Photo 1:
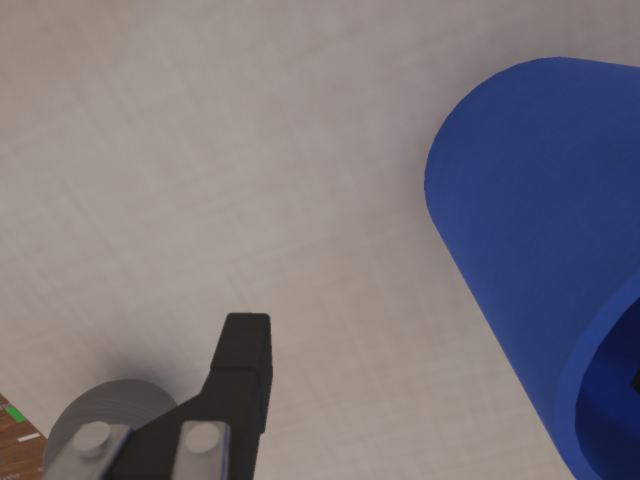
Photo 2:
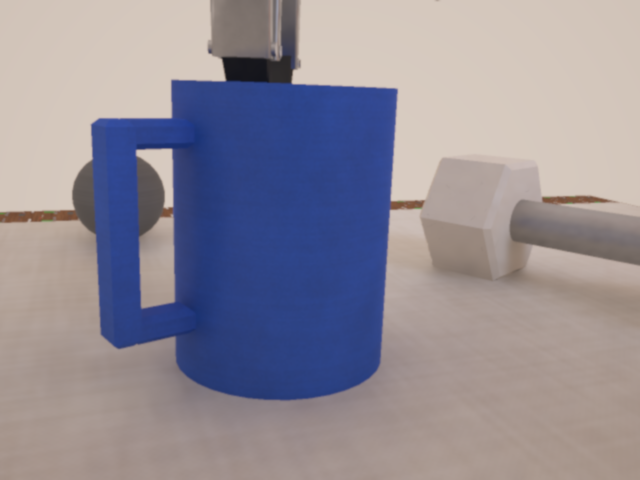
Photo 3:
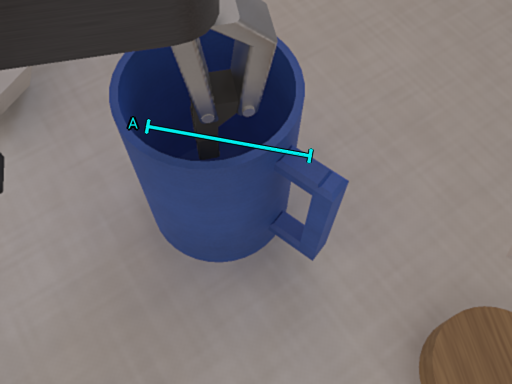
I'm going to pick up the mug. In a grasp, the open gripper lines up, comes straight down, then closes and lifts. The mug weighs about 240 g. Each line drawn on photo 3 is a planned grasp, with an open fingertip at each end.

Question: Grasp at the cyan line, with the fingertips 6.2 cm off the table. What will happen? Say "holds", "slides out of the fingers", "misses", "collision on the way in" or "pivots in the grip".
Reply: collision on the way in

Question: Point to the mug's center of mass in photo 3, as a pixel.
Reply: (225, 165)
